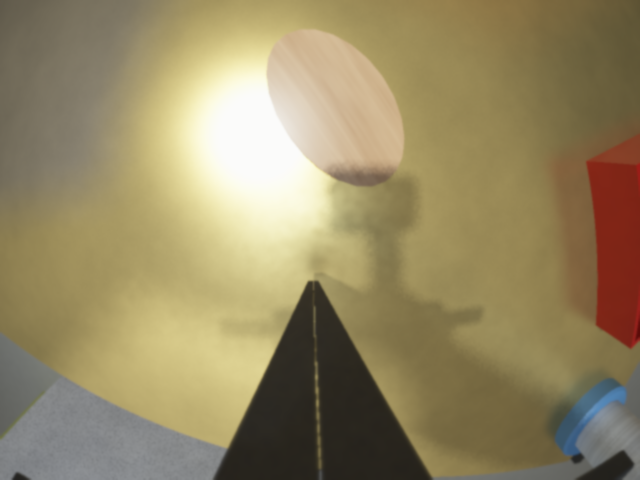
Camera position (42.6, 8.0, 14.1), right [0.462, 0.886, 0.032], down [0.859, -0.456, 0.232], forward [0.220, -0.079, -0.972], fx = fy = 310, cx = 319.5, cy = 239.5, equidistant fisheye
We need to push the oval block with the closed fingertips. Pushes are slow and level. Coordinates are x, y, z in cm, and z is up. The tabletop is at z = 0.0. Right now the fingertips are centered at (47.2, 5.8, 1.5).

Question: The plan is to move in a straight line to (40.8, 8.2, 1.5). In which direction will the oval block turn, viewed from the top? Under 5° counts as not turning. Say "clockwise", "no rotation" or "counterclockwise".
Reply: clockwise
